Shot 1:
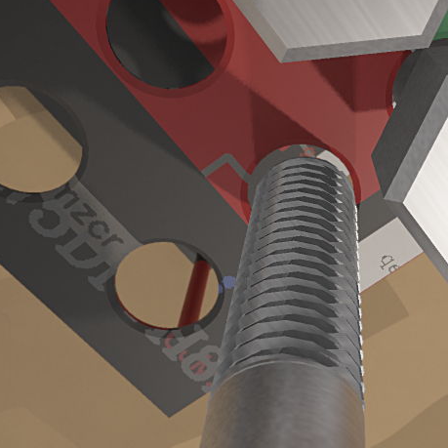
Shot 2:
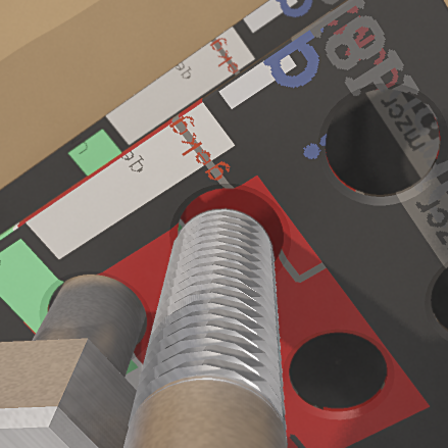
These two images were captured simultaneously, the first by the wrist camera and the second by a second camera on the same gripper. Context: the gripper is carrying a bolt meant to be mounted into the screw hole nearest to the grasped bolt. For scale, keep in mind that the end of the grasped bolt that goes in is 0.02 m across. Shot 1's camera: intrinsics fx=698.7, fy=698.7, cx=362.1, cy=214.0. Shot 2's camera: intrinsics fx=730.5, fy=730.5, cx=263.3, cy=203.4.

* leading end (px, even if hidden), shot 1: (306, 200)
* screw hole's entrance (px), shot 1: (301, 196)
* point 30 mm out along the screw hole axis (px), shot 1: (302, 268)
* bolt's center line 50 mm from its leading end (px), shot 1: (290, 377)
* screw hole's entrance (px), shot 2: (230, 239)
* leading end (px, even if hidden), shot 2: (223, 254)
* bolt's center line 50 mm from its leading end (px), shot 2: (209, 408)
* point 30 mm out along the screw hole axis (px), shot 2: (214, 324)
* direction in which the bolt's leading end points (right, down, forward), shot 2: [-0.02, -0.34, 0.94]
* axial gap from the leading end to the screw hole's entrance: 4.3 mm
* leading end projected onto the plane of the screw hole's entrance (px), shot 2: (225, 243)
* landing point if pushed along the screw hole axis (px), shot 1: (305, 191)

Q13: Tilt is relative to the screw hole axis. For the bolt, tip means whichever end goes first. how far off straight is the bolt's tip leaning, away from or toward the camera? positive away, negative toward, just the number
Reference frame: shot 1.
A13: -5°

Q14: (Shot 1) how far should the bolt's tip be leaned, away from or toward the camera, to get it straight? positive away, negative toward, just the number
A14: +5°

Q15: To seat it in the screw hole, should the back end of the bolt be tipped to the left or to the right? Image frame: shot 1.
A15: right

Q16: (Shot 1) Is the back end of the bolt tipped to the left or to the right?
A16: left

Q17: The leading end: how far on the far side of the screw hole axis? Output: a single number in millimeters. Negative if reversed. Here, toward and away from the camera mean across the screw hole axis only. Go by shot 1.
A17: -1.0

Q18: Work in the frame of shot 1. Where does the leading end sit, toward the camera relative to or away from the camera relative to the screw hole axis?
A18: toward
